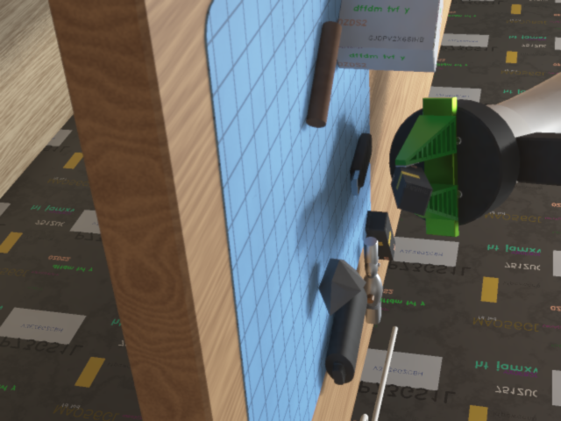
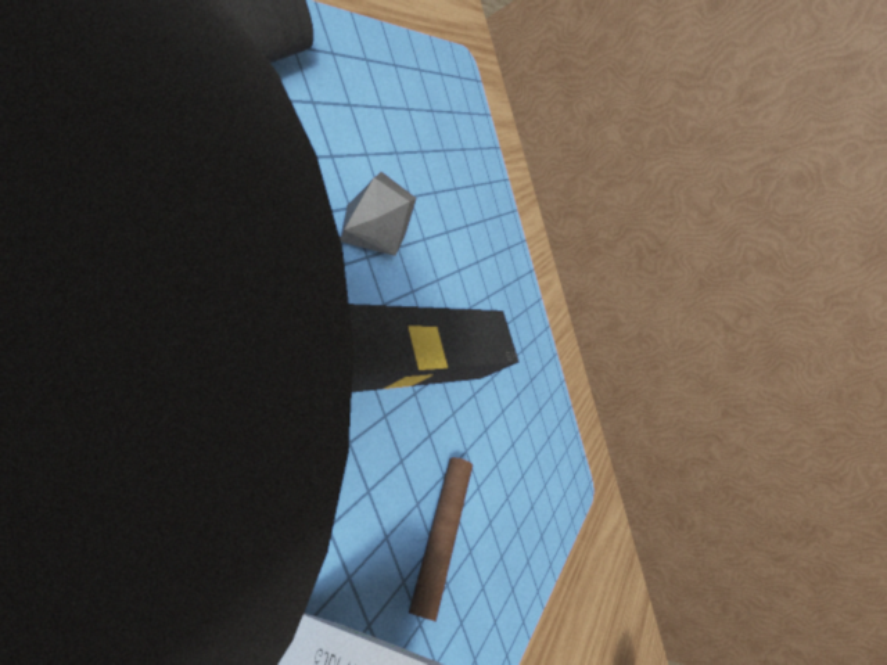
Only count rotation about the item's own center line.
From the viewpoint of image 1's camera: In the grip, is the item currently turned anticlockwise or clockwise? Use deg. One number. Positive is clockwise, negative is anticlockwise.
18.9
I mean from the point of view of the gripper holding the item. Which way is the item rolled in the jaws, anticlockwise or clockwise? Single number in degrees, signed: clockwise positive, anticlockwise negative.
-18.9
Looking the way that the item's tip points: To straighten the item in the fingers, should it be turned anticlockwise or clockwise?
clockwise
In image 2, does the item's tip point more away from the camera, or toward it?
away
